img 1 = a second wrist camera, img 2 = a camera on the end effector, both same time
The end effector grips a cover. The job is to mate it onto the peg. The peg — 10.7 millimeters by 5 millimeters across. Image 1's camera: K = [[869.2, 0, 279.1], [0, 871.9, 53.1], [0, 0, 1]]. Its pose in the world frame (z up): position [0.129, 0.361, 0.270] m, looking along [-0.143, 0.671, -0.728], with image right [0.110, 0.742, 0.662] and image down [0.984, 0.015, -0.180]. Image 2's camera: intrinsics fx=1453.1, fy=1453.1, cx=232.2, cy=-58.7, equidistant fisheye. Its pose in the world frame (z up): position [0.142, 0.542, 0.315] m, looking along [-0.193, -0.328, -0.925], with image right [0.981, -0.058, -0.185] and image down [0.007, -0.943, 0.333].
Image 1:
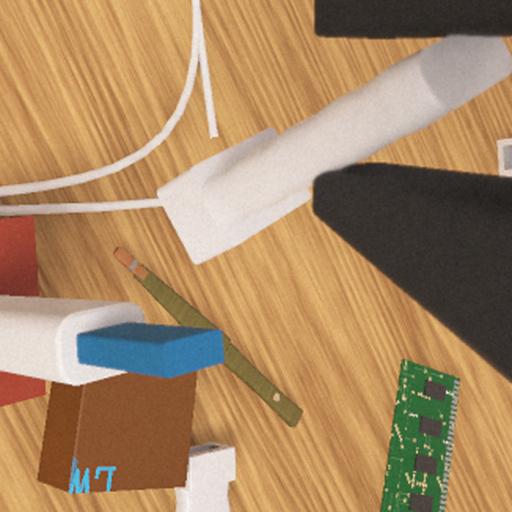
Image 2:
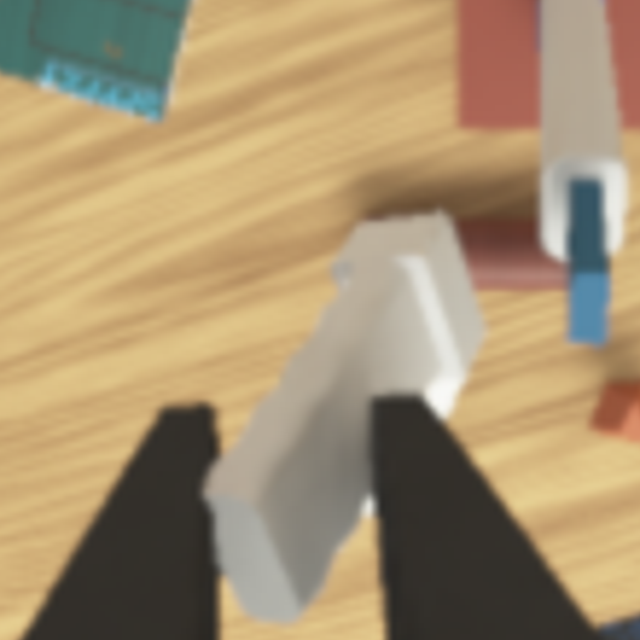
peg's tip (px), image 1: (194, 353)
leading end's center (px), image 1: (217, 204)
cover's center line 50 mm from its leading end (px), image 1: (455, 69)
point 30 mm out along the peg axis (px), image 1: (340, 370)
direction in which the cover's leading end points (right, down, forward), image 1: [-0.59, 0.42, 0.69]
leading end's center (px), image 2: (423, 279)
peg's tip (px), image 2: (589, 310)
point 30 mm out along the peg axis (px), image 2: (595, 461)
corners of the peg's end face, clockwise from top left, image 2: (572, 274), (611, 274), (606, 344), (567, 344)
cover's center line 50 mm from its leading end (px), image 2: (256, 548)
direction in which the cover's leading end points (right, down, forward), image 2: [0.42, -0.35, 0.83]
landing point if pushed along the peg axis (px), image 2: (424, 270)
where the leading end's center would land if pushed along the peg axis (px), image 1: (209, 204)
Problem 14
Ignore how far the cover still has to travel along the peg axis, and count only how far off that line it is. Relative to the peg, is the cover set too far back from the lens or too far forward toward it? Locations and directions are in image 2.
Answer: Too far forward toward the lens, 5.4 mm.
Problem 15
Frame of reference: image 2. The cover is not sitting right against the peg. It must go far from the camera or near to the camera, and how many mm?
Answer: Far from the camera, by 5.4 mm.
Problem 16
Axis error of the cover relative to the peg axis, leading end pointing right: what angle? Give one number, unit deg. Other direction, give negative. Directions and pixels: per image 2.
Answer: 15
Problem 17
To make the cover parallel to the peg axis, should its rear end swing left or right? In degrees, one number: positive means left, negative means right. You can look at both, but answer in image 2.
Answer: -15
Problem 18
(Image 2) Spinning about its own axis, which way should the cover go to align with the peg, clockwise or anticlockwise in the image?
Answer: It should go clockwise.
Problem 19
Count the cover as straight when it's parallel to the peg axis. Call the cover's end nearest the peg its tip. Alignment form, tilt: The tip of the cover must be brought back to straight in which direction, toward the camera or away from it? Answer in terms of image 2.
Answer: The tip must be brought back 2° away from the camera.
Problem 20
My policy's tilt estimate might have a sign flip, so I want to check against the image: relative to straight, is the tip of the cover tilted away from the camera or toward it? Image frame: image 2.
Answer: The tip is tilted toward the camera.
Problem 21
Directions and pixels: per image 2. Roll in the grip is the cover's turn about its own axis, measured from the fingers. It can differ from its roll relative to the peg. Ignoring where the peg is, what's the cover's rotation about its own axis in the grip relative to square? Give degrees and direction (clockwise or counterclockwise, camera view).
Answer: 18° counterclockwise
